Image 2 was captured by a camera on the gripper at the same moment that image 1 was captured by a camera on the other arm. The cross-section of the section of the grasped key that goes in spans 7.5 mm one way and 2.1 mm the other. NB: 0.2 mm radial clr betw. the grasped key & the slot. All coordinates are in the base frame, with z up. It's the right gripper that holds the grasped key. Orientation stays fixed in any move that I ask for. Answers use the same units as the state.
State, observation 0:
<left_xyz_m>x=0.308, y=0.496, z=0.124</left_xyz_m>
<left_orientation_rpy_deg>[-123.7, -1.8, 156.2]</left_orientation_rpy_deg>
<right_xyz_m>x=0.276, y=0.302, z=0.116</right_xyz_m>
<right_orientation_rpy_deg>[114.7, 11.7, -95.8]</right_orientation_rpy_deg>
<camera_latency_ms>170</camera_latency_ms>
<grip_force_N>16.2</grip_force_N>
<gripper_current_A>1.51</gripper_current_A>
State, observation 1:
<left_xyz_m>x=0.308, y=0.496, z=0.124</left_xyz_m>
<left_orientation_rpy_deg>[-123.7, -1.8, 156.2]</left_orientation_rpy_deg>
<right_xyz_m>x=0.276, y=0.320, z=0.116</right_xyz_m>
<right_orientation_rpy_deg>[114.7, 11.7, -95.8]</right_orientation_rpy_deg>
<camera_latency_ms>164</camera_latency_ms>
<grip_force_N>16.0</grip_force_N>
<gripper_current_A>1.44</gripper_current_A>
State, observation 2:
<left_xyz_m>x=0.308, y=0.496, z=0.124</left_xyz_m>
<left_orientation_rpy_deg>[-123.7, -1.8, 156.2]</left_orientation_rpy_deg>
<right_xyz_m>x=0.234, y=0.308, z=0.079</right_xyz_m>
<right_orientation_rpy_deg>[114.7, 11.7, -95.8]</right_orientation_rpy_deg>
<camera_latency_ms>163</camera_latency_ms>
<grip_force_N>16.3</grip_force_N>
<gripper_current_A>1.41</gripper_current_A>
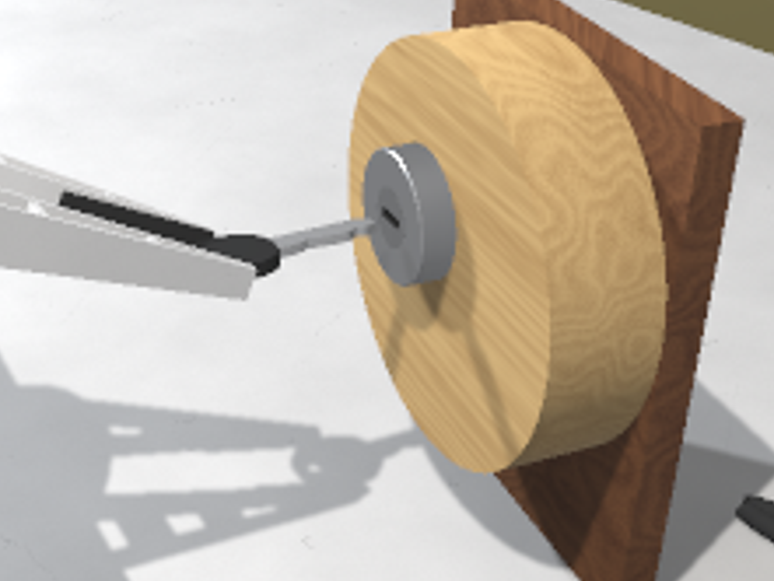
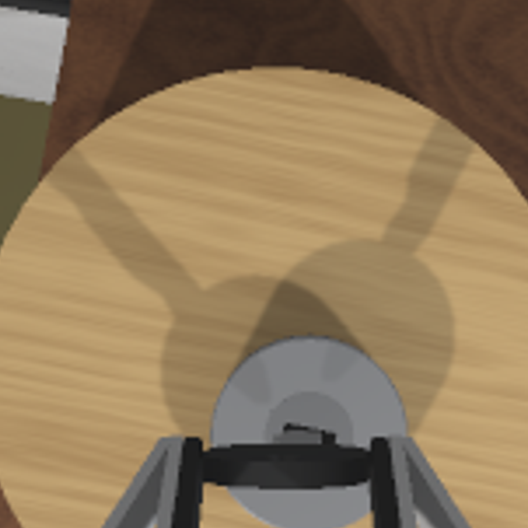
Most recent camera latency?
163 ms
